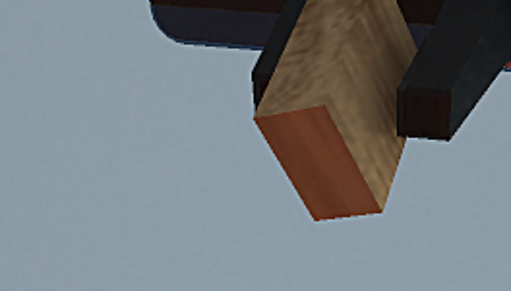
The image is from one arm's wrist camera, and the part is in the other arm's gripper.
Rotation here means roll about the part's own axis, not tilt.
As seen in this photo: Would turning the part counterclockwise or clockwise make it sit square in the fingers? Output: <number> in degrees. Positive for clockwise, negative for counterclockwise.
18.8
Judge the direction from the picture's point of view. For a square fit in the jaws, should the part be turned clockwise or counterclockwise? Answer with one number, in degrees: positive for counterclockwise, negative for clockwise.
-18.8
